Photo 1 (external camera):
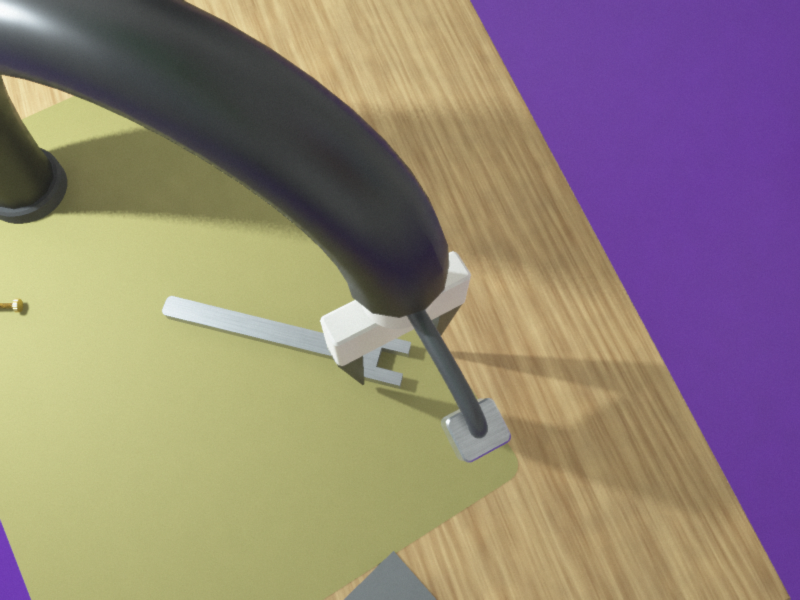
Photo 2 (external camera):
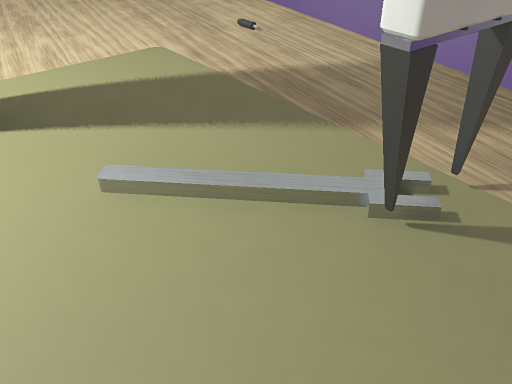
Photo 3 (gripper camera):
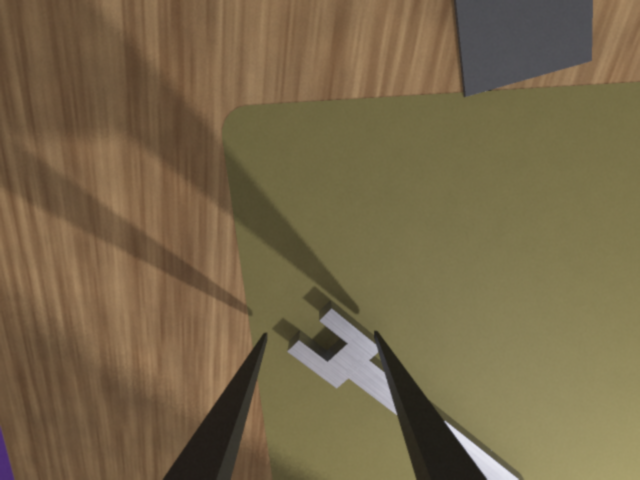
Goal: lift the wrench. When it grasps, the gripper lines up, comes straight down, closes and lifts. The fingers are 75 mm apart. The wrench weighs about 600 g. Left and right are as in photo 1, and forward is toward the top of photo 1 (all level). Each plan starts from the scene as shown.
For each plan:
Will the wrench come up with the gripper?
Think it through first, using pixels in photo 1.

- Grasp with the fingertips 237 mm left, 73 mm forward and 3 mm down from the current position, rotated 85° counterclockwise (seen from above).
Open fingertips: (156, 267) and (178, 328)
Their height above the table: 9 mm
Way in: clear.
The fingers overlap it by 4 mm from their tips.
They only catch its edge, so the first finger pushes it aside.
Answer: No

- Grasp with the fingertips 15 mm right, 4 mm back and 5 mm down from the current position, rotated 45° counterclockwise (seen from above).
Open fingertips: (401, 405) and (422, 336)
Their height above the table: 7 mm
Way in: clear.
Between the pads: nothing. They close 4 mm to the side of it.
Answer: No
